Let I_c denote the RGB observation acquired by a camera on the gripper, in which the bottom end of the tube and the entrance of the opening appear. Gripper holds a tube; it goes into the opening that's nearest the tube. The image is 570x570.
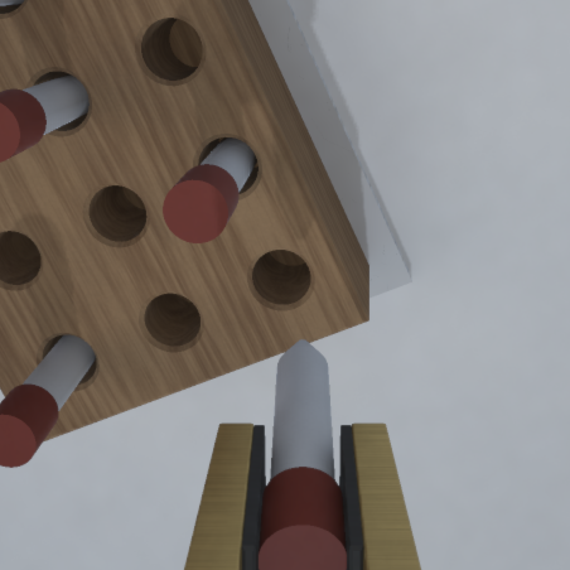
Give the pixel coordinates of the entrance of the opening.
(280, 279)
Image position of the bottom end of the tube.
(302, 344)
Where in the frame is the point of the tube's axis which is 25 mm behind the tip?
(302, 411)
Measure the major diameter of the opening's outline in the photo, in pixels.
59
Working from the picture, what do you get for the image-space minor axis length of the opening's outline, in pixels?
55
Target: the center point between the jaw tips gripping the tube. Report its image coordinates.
(302, 458)
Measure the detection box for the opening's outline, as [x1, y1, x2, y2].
[251, 251, 310, 306]
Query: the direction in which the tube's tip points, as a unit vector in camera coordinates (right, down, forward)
[0.00, -0.27, 0.96]
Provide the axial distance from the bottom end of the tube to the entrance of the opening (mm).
19.5
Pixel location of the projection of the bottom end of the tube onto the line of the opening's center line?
(271, 313)
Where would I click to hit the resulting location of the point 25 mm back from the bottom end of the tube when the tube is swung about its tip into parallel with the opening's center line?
(291, 406)
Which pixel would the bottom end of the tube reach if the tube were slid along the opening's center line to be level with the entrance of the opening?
(309, 307)
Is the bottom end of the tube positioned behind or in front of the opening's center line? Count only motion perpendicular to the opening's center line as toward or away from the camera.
Behind
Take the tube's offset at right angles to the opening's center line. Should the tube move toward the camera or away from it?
toward
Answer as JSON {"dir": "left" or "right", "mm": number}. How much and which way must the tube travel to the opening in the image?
{"dir": "left", "mm": 8.7}
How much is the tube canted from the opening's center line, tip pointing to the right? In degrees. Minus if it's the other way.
-5
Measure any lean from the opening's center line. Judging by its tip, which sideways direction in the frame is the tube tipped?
Left
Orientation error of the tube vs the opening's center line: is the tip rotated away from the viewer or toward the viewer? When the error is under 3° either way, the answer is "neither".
neither
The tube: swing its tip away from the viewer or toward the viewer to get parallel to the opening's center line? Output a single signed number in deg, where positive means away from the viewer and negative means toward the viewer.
1
